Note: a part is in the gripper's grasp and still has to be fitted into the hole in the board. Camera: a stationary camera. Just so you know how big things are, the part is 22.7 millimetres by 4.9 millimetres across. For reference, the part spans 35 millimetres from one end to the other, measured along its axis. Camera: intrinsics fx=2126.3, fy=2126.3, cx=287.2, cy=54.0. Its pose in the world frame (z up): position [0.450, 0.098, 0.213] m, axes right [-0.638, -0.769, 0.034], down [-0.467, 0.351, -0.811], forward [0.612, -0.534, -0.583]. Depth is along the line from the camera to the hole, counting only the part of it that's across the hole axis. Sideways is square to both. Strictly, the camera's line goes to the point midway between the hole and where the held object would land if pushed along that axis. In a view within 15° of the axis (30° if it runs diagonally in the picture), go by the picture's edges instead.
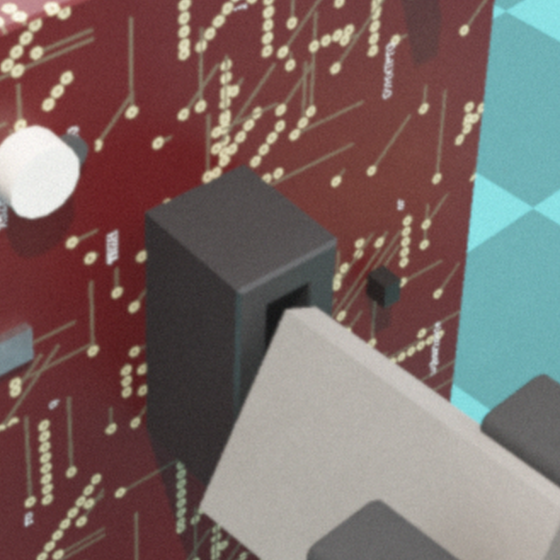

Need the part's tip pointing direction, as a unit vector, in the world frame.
[1.00, 0.09, 0.01]
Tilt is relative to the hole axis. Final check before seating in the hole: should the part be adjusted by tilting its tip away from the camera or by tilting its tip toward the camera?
It should be adjusted by tilting its tip 3° away from the camera.
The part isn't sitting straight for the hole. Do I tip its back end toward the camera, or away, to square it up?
Toward
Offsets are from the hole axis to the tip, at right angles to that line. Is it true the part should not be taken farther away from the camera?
No
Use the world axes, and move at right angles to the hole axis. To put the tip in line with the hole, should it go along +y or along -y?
-y
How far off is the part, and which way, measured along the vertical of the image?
3.9 mm toward the bottom
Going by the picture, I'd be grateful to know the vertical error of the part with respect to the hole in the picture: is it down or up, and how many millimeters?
Down, 3.9 mm
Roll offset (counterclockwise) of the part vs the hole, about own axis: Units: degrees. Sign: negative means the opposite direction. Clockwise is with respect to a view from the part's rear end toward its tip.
-29
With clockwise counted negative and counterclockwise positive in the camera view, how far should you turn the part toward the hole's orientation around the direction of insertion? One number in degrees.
+29°
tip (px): (256, 407)
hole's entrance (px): (284, 379)
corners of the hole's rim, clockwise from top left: (267, 305), (309, 282), (300, 449), (261, 472)
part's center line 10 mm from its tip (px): (328, 462)
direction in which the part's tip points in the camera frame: [-0.71, -0.44, 0.55]
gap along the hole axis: 1.4 mm
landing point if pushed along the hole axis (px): (247, 398)
